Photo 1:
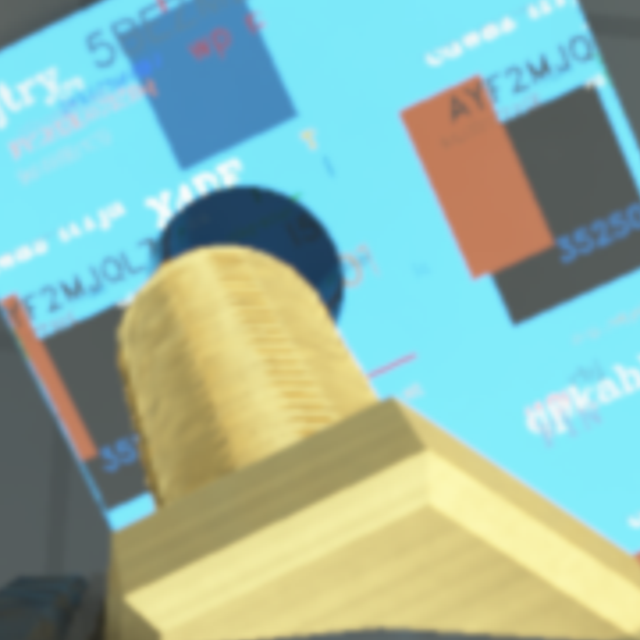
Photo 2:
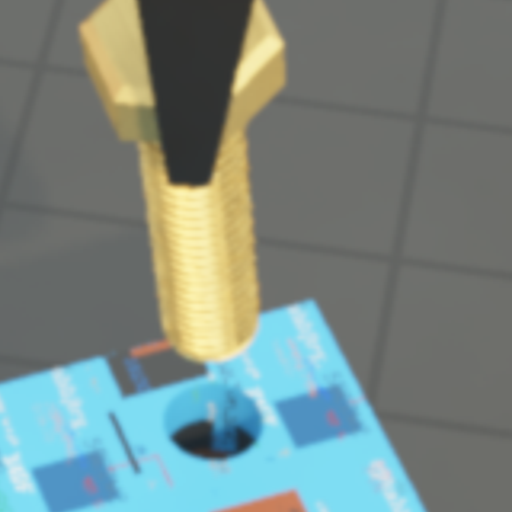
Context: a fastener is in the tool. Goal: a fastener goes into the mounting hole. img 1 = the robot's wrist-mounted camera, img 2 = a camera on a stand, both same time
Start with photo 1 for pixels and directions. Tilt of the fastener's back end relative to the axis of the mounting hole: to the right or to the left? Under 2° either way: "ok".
right
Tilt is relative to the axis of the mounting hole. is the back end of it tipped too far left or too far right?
right
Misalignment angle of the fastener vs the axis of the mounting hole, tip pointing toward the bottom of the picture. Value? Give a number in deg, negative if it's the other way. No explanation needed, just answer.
-4
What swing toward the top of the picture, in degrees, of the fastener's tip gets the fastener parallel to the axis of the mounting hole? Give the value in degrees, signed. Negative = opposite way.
-4
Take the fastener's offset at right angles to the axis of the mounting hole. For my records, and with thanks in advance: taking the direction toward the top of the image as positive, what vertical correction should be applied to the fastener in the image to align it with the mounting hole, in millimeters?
+1.3 mm
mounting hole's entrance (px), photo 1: (245, 286)
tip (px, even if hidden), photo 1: (223, 348)
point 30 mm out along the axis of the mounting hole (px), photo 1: (228, 333)
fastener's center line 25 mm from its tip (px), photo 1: (253, 422)
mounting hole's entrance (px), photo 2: (213, 421)
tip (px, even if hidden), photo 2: (211, 322)
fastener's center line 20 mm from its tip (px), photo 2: (205, 267)
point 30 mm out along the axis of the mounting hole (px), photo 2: (217, 326)
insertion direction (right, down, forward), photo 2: [0.01, 0.65, 0.76]
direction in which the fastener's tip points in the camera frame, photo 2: [0.10, 0.53, 0.84]
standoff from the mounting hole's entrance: 30.6 mm
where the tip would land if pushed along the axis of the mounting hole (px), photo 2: (207, 419)
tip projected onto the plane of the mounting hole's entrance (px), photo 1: (240, 298)
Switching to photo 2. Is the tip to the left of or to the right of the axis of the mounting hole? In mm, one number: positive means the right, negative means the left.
-1.3
